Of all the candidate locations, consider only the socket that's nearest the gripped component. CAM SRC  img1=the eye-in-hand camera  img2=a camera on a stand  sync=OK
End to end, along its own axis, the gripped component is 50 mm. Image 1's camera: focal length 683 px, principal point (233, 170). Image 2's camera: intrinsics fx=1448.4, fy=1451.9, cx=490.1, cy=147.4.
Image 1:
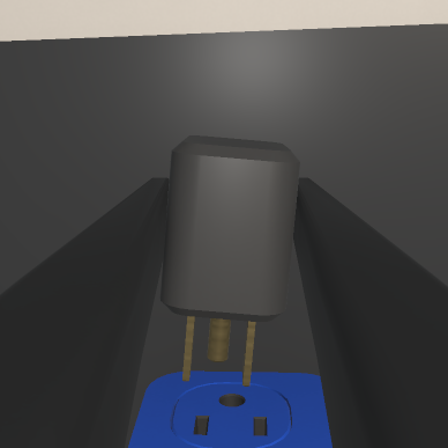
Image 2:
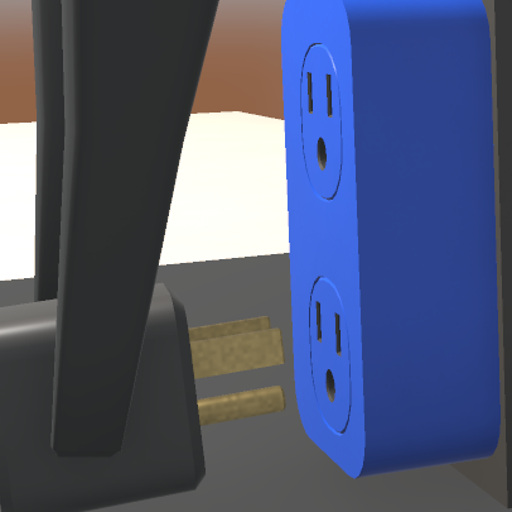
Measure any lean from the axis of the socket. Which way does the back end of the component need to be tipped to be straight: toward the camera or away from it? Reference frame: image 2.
The back end needs to be tipped toward the camera.
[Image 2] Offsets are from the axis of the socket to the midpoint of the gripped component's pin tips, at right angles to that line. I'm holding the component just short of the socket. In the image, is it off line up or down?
down
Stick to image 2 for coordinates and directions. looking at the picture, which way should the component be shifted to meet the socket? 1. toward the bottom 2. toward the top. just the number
2
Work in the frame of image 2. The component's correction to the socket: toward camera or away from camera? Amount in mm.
Away from camera, 3 mm.
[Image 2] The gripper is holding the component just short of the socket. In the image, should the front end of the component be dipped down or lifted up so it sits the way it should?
down
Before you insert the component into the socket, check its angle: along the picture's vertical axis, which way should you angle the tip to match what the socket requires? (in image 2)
Down
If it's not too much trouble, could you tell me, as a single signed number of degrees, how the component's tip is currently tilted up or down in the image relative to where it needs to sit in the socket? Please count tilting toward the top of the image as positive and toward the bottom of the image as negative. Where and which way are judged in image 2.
+3°
